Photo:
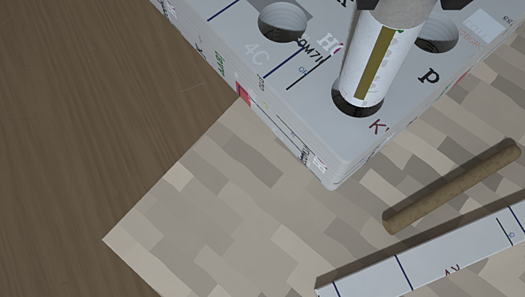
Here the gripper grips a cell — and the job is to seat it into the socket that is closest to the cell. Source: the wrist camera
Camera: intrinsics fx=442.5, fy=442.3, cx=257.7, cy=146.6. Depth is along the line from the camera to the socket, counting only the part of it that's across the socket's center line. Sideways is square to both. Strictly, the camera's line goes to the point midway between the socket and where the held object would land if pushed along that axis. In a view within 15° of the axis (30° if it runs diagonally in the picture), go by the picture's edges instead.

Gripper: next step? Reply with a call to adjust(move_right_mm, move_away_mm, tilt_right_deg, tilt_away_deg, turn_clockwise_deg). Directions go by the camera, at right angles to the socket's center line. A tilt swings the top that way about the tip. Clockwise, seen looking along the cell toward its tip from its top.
adjust(-0.4, -0.2, 0, 0, 0)
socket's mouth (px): [357, 93]
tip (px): [362, 86]
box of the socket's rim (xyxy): [331, 70, 384, 117]
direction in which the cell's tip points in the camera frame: [0.01, 0.36, 0.93]
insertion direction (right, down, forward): [0.00, 0.36, 0.93]
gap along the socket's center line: 6 mm
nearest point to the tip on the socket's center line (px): [361, 86]
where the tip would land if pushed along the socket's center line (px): [358, 93]
